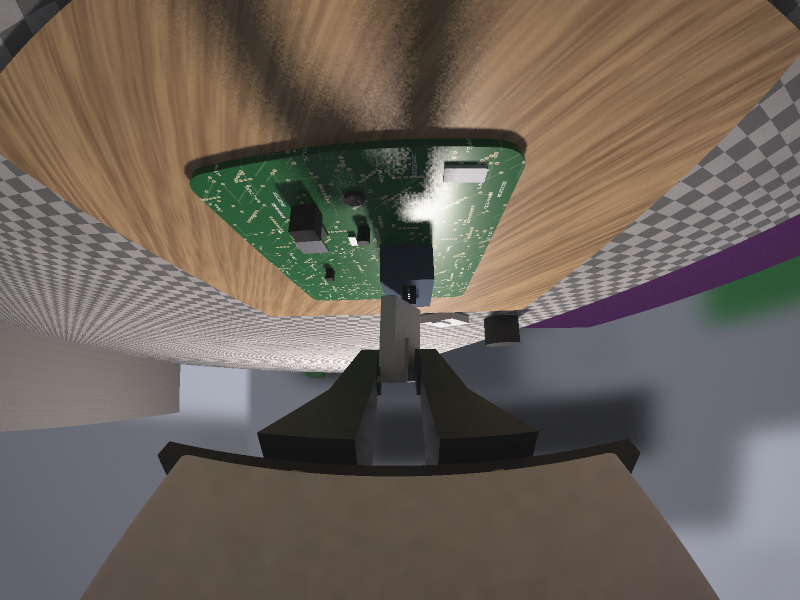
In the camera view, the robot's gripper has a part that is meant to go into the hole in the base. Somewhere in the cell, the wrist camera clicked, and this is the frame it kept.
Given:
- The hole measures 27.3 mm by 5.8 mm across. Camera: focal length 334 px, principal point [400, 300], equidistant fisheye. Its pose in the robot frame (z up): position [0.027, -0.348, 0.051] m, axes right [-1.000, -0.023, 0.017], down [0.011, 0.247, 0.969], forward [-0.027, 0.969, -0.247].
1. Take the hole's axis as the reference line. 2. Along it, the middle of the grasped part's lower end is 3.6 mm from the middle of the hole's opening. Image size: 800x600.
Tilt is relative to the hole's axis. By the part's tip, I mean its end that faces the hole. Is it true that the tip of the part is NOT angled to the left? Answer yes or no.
yes
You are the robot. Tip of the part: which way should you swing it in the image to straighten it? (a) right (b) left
b
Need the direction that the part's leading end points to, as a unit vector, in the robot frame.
[-0.04, -0.03, -1.00]
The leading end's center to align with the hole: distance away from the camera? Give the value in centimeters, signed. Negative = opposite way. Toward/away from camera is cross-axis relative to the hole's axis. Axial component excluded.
+0.3
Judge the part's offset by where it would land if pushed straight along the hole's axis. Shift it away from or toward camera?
Away
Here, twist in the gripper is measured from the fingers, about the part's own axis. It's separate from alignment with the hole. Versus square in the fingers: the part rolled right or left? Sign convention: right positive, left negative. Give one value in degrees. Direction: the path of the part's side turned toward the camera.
-20.7
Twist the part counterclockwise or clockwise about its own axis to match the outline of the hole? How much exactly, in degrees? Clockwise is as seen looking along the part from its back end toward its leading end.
18.0° clockwise
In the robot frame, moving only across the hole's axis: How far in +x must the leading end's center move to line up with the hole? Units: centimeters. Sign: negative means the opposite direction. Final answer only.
-0.3
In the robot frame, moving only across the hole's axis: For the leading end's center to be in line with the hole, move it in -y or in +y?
+y
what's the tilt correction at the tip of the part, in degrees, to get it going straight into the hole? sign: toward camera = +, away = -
-1.6°
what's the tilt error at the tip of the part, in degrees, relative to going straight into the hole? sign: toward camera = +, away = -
+1.6°
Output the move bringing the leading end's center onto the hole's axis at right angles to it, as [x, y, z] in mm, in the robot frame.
[-2.5, 2.5, 0.0]
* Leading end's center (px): [402, 303]
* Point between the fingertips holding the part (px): [398, 360]
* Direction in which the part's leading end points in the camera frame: [0.02, -0.98, 0.22]
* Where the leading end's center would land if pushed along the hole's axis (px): [402, 293]
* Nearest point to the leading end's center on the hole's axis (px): [408, 304]
